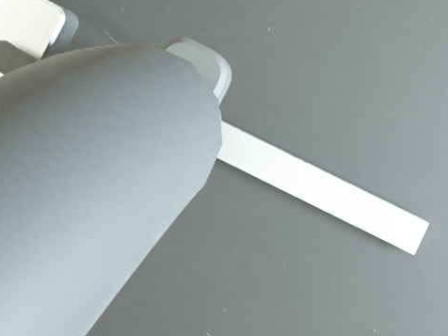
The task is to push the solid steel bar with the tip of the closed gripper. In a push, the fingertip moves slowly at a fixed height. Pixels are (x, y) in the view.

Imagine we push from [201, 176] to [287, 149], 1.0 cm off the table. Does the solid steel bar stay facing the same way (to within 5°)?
No.
